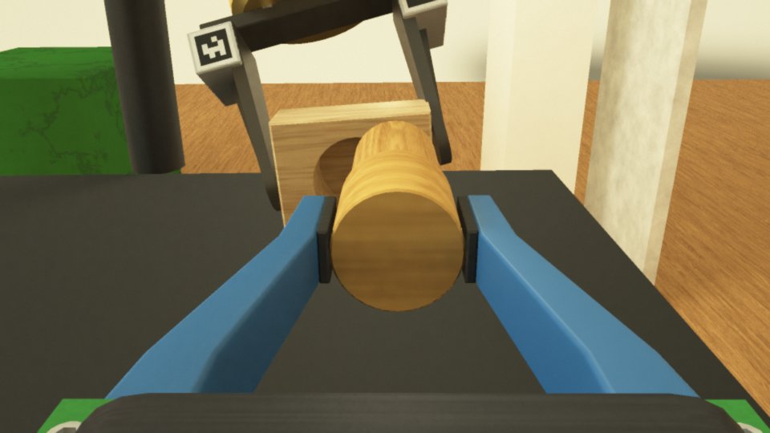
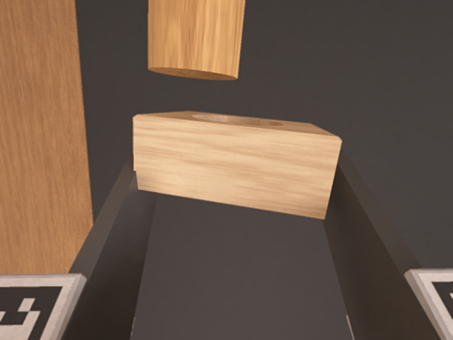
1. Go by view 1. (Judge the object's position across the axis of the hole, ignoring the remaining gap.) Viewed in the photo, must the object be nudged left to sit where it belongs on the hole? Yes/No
Yes

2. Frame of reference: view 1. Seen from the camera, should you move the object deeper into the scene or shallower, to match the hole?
Deeper
